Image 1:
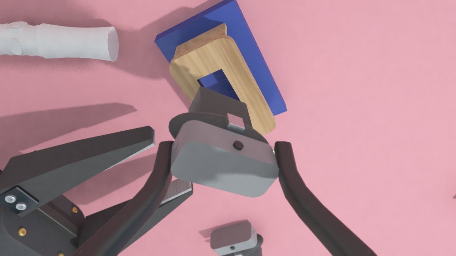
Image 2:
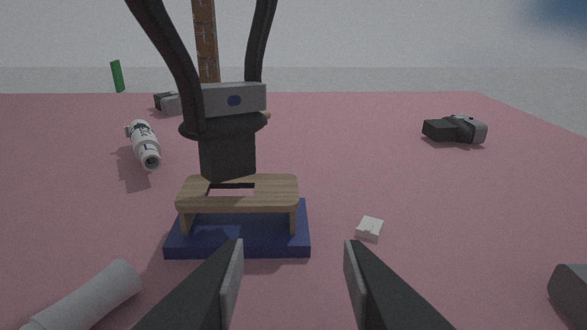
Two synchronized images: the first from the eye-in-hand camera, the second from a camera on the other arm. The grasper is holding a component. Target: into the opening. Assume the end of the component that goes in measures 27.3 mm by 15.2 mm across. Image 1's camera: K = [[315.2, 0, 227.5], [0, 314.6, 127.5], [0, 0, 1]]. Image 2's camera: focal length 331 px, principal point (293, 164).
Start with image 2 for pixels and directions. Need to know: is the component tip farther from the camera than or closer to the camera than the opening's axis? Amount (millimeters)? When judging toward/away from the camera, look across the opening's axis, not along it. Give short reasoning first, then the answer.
Image 2: tip at (228, 175), opening at (230, 189)
Image 1: tip at (217, 105), opening at (220, 93)
Let g be the gap along the axis, d the offset away from image 2's camera, and s the offset to the right in image 2
s ≈ -0.4 mm
In image 2 it looks 8.1 mm out along the axis: 0.87 g + 0.5 d = 8.1
In image 1 it looks 6.5 mm out along the axis: 0.56 g - 0.52 d + 0.65 s = 6.5
Solving: g = 10.4 mm, d = -1.8 mm
Answer: closer, 1.8 mm

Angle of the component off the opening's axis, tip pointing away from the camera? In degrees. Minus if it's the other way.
-6

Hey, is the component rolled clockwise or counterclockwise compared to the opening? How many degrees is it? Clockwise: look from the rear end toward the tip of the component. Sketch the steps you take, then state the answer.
Across its tip, its midline runs from (207, 180) to (248, 170)
Matched to the opening, that would run from (206, 175) to (251, 175)
So it's rolled about 36° counterclockwise
Answer: counterclockwise, 36°

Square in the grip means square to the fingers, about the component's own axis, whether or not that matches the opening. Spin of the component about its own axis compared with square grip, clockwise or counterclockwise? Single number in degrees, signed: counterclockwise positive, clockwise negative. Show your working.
Across its tip, its midline runs from (207, 180) to (248, 170)
Square in the fingers, that would run from (214, 183) to (241, 168)
So it's rolled about 26° clockwise
Answer: -26
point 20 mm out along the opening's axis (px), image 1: (220, 114)
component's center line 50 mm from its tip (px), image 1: (226, 170)
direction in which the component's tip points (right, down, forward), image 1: [-0.10, -0.60, 0.79]
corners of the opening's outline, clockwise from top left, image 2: (209, 183), (255, 182), (253, 195), (204, 196)
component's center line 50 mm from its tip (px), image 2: (223, 86)
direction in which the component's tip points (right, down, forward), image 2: [-0.01, 0.94, 0.34]
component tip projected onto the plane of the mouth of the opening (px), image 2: (230, 190)
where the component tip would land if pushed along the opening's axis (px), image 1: (217, 94)
